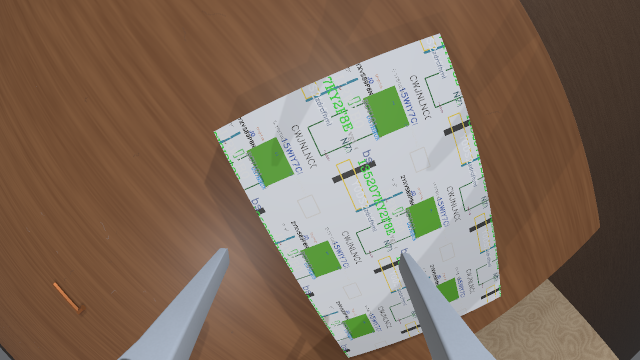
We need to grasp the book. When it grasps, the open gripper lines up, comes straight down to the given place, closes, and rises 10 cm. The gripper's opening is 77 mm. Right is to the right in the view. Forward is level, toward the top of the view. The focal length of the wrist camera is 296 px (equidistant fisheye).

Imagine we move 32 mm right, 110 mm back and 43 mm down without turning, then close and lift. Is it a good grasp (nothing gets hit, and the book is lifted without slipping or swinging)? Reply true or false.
false

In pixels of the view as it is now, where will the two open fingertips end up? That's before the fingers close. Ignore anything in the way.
[308, 343] and [405, 340]
